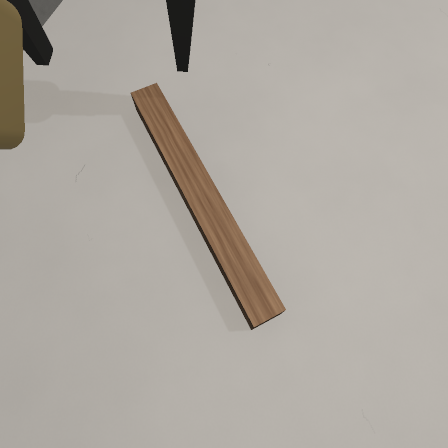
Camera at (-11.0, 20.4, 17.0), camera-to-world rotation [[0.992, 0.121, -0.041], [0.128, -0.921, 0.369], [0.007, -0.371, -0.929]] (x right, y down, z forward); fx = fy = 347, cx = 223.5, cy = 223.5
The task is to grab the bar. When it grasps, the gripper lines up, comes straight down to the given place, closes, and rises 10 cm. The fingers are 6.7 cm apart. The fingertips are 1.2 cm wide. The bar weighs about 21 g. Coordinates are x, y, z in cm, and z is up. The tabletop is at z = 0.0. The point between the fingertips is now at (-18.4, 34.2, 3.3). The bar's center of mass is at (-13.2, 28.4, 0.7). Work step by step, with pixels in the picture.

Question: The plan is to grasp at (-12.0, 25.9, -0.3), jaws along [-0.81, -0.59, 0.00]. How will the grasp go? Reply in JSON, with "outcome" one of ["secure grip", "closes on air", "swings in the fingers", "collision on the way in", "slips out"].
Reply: Open fingertips: (157, 277) and (270, 218)
Their height above the table: -0.3 cm
Way in: a finger hits the table at (145, 271).
Answer: {"outcome": "collision on the way in"}
